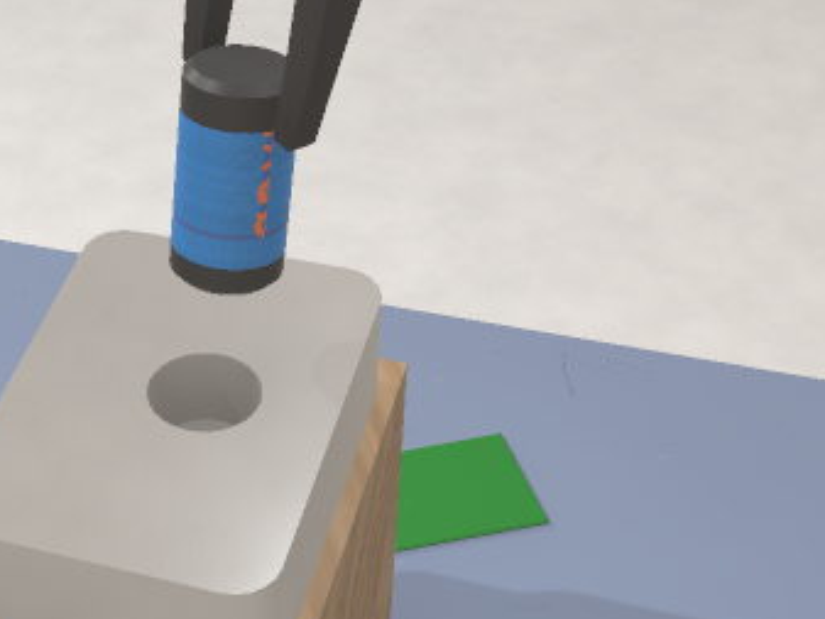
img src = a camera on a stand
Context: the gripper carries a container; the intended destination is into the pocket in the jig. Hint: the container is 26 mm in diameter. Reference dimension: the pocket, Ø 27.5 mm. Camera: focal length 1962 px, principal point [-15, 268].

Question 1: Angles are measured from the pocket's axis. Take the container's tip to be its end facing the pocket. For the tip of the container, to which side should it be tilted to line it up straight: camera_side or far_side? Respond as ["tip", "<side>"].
["tip", "far_side"]
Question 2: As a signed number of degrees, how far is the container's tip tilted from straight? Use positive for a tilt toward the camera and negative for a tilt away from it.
+10°
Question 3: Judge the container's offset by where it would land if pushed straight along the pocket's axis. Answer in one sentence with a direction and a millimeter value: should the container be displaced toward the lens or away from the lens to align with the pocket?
It should be displaced 4 mm toward the lens.
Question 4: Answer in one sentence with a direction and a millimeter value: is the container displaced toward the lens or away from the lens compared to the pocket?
It is displaced 4 mm away from the lens.
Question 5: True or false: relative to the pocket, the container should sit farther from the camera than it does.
False
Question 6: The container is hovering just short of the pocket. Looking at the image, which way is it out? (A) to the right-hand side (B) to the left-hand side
A
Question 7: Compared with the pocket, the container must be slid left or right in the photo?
Left
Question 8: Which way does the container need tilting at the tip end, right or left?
Right
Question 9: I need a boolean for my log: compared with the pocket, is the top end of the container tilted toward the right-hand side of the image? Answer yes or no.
yes
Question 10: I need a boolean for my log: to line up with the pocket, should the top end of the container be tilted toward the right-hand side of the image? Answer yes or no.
no
